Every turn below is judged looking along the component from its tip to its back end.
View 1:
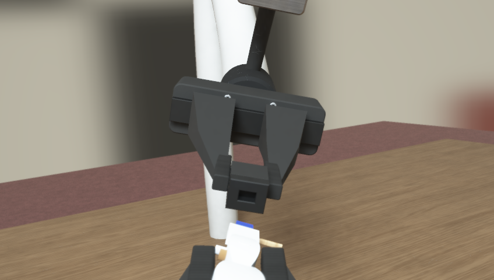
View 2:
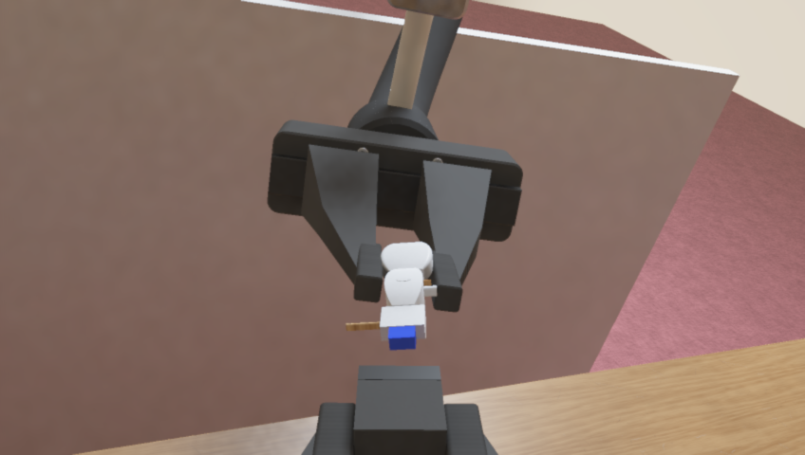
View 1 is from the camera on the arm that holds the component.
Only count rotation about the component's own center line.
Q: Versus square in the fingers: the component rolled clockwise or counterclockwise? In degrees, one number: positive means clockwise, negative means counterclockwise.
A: -13.7

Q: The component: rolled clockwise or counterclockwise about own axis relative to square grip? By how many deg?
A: 13.7° counterclockwise
